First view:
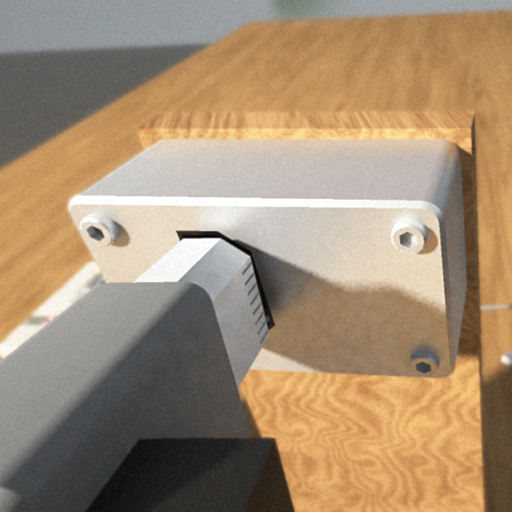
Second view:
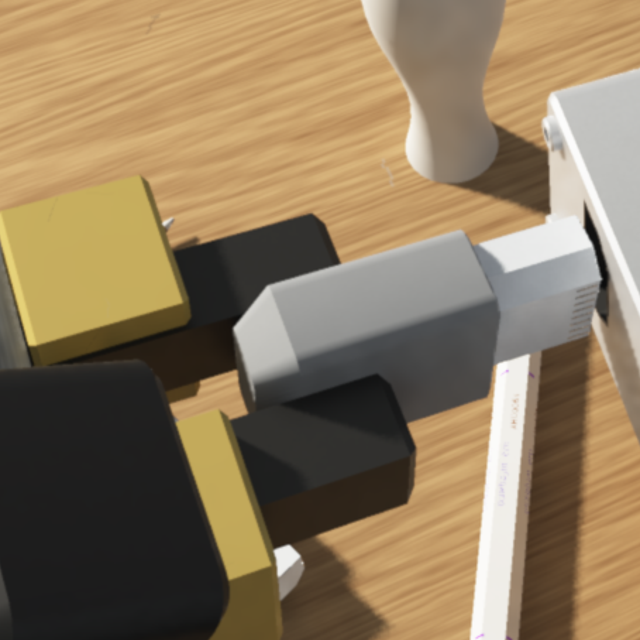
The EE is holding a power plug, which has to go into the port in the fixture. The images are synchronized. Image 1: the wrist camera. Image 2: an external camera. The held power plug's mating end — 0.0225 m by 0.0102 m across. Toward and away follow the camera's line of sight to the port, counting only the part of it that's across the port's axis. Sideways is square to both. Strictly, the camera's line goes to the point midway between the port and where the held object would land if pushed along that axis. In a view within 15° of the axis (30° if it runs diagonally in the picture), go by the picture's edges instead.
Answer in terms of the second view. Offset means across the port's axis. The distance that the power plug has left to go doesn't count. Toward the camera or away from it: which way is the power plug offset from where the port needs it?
Toward
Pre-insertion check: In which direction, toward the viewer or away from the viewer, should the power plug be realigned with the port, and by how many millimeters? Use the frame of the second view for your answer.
Away from the viewer, 1.3 mm
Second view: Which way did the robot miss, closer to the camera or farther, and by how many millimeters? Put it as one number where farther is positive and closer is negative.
-1.3 mm
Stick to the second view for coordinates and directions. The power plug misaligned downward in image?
Yes
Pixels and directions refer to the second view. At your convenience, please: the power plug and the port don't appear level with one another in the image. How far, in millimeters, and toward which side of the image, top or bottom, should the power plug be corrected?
Toward the top, 1.1 mm
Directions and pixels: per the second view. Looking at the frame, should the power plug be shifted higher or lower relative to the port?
Higher
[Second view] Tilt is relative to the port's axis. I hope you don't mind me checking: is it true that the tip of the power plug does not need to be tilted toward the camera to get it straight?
No
